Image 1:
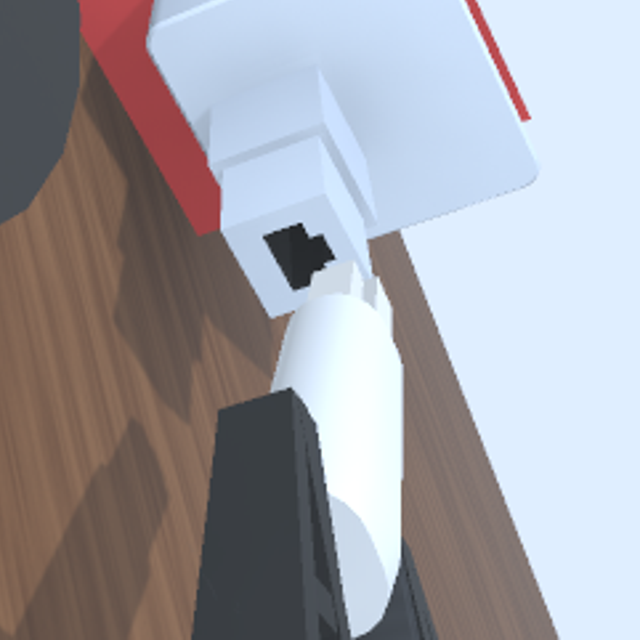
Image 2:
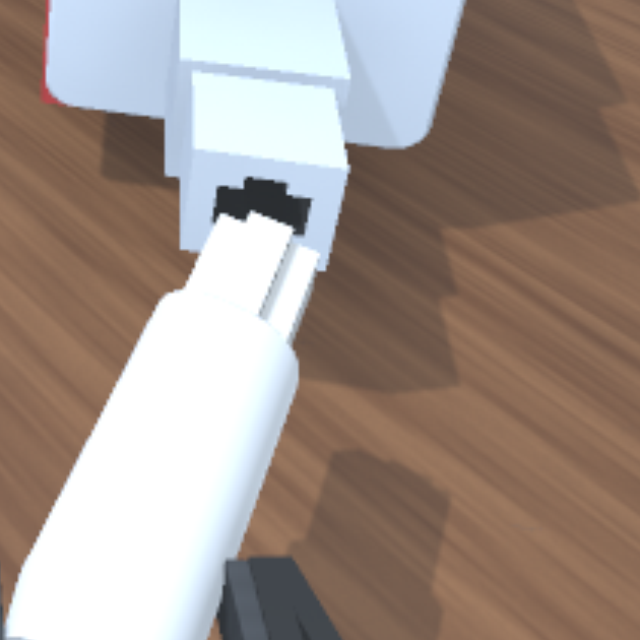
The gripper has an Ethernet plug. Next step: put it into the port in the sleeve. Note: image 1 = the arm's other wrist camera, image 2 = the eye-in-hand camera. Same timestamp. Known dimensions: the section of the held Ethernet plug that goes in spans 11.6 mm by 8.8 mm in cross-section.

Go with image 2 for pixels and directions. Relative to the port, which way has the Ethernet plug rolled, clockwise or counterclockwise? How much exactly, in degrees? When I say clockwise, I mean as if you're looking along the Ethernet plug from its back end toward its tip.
0 deg

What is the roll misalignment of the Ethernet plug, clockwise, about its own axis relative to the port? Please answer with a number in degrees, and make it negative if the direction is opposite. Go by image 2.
0

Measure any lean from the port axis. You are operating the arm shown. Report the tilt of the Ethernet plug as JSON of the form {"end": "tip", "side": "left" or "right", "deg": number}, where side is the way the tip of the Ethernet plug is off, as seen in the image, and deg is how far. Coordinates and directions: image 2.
{"end": "tip", "side": "right", "deg": 20}

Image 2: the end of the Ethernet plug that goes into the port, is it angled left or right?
right

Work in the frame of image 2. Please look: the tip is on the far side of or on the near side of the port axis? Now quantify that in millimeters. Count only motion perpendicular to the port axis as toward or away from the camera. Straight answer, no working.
8.5 mm to the near side

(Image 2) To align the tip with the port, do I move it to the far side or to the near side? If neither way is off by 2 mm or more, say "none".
Far side
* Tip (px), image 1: (350, 303)
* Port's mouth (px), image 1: (297, 257)
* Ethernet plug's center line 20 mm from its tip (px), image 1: (341, 372)
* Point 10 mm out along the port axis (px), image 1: (300, 302)
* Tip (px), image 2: (266, 251)
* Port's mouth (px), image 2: (260, 211)
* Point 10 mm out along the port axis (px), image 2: (266, 269)
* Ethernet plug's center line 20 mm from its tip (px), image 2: (210, 378)
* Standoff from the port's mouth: 14.9 mm
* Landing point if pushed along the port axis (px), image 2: (258, 162)
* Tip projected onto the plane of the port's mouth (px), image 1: (340, 234)

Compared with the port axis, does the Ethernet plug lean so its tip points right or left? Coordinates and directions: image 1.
Right

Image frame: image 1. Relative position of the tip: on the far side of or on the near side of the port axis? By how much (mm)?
4.2 mm to the near side
